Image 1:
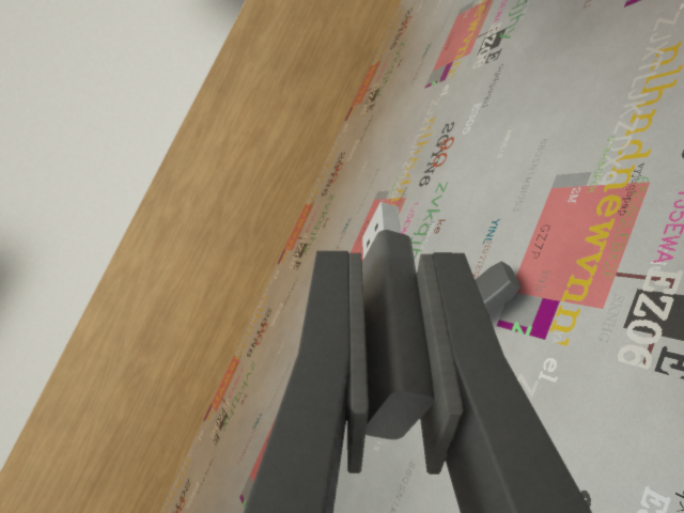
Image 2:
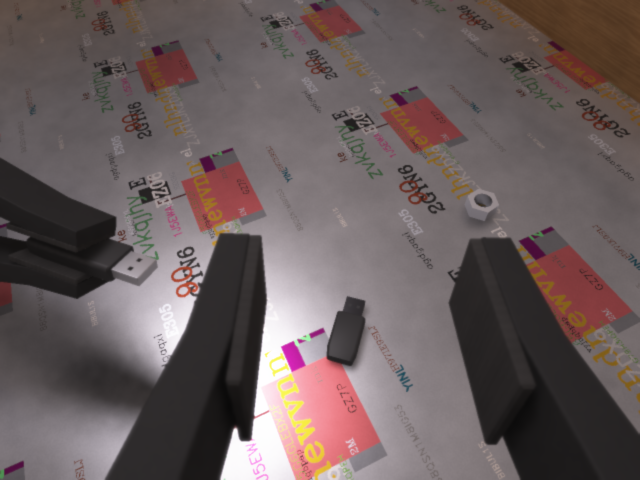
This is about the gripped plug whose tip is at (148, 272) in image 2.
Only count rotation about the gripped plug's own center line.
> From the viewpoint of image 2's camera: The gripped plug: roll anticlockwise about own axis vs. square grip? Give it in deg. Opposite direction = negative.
+18

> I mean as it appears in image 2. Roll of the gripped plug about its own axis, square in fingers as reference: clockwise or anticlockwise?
Anticlockwise

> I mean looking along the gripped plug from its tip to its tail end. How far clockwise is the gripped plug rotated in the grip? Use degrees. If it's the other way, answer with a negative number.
-18
